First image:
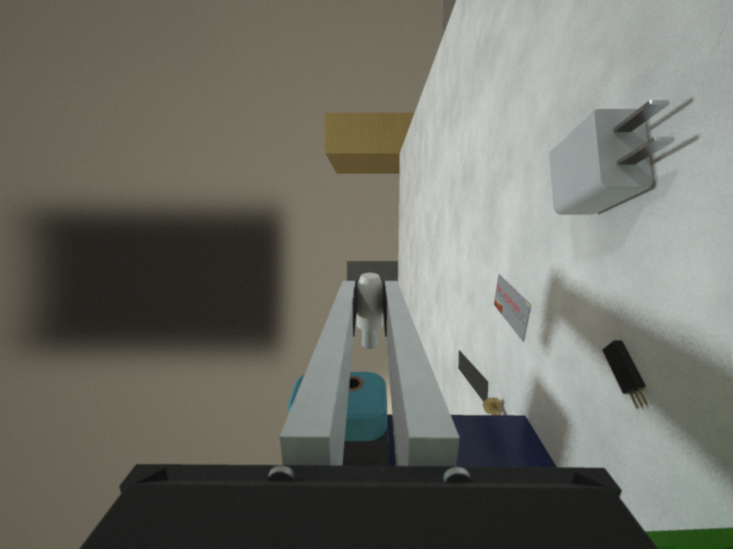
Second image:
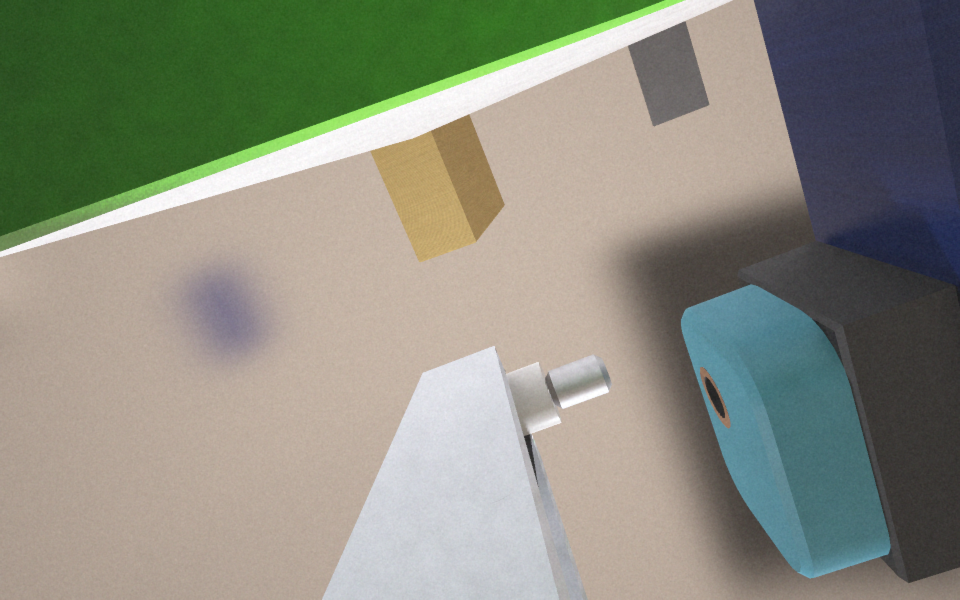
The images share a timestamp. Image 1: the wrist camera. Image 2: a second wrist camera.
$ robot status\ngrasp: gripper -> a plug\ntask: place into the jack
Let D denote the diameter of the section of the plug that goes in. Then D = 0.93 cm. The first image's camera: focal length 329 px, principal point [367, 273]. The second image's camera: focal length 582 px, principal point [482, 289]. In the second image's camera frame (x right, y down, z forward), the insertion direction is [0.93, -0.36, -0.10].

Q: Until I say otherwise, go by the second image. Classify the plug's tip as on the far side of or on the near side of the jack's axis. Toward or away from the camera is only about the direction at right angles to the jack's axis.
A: Far side

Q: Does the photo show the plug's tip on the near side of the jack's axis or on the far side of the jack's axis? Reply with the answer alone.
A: Far side

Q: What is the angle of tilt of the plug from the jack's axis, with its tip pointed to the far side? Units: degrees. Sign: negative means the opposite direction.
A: 0.0

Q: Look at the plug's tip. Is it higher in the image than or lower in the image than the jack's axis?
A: Higher

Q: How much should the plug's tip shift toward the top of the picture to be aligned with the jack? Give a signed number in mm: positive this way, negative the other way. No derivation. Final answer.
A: -13.4
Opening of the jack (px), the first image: [351, 383]
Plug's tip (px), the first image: [369, 346]
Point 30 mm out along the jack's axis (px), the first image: [350, 337]
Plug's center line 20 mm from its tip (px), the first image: [369, 315]
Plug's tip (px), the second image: [606, 371]
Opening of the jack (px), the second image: [714, 397]
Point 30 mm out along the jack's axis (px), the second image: [585, 443]
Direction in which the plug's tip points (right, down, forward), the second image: [0.93, -0.36, -0.10]
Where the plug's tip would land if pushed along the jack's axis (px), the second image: [687, 341]
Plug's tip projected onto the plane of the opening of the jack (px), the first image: [369, 374]
